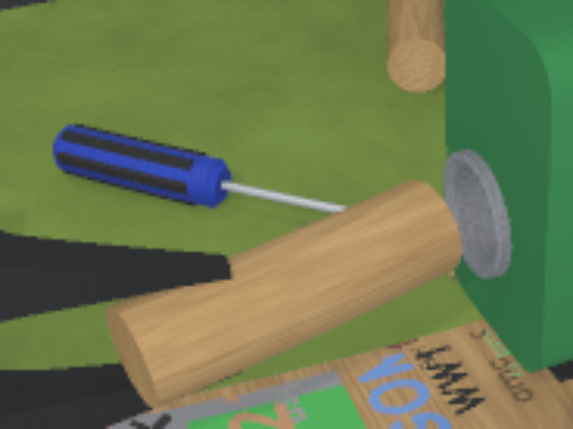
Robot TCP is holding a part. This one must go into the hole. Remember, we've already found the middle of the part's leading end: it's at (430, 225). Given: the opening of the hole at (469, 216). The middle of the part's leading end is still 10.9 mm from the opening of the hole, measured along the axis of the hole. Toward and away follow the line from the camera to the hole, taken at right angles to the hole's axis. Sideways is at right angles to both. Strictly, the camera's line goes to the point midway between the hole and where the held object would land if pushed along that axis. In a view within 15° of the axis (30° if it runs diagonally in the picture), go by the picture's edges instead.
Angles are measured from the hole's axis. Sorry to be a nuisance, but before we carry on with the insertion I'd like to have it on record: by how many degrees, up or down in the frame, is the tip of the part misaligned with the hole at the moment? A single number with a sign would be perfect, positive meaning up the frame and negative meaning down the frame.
+10°
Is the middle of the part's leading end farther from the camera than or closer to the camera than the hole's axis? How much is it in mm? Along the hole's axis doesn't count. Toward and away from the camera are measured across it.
Hard to tell from this view: probably between 4 mm closer and 6 mm farther. I'd look again from closer, or from another side.
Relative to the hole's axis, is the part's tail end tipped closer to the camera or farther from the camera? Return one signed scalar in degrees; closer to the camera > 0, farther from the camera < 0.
11
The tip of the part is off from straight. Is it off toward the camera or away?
away
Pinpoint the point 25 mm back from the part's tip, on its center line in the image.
(350, 262)
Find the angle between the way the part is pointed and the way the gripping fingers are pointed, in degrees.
19
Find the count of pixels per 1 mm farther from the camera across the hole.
1.3
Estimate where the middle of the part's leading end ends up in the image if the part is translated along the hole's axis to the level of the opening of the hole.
(468, 215)
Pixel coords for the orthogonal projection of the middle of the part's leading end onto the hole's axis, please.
(431, 226)
